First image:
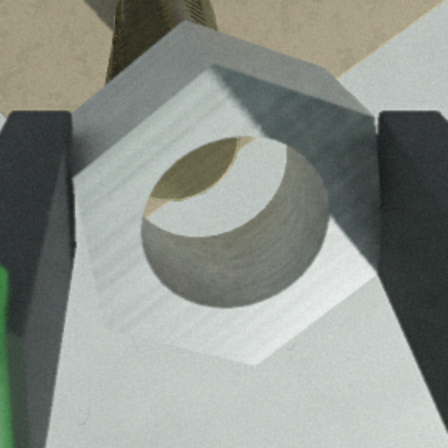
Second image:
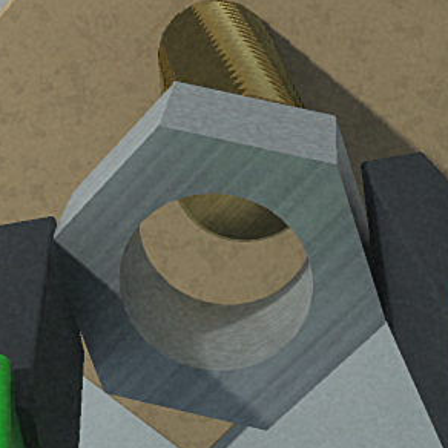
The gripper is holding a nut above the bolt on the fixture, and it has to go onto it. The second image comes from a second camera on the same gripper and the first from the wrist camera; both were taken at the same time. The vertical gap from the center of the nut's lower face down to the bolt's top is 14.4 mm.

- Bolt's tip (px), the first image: [170, 139]
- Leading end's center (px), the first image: [205, 162]
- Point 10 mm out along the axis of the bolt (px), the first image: [171, 163]
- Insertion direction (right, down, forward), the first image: [0.00, -0.38, 0.93]
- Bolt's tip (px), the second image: [248, 173]
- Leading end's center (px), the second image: [225, 225]
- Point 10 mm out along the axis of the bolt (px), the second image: [254, 195]
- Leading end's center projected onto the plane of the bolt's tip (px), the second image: [218, 191]
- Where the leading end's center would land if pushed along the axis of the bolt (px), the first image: [200, 127]
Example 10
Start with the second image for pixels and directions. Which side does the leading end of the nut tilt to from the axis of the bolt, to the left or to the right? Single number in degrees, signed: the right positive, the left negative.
+8.1
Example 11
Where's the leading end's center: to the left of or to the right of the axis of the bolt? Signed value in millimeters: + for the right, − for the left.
-5
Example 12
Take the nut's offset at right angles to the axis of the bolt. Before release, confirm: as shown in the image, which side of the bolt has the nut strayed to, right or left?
Left
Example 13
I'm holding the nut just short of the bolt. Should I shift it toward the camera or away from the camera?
I should shift it toward the camera.
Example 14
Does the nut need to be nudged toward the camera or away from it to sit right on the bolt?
Toward it
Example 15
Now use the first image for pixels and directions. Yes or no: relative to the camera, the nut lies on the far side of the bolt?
No
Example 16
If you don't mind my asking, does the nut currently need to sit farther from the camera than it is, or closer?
farther
